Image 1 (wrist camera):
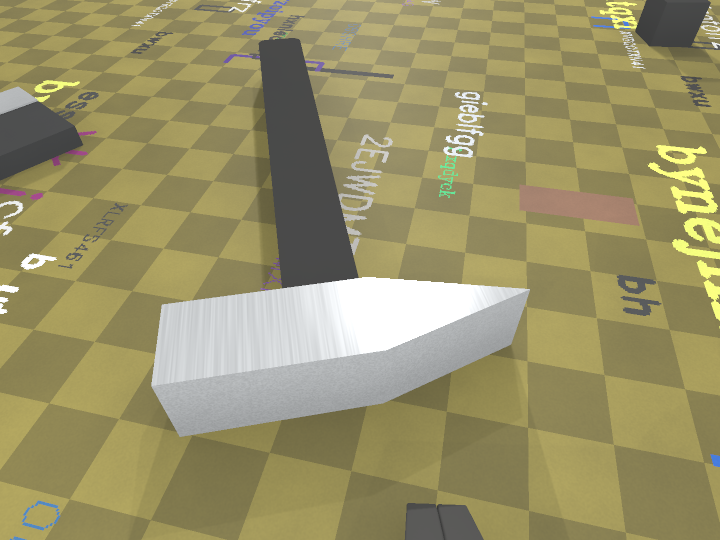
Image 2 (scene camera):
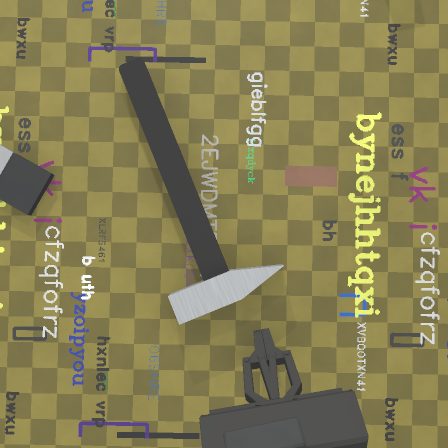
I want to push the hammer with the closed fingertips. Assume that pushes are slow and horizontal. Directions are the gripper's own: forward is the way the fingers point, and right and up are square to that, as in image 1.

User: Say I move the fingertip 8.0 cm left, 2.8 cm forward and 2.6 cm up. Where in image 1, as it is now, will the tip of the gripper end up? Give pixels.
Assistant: (187, 393)

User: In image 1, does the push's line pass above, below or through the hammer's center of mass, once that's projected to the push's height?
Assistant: Below it

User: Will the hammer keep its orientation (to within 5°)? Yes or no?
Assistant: No
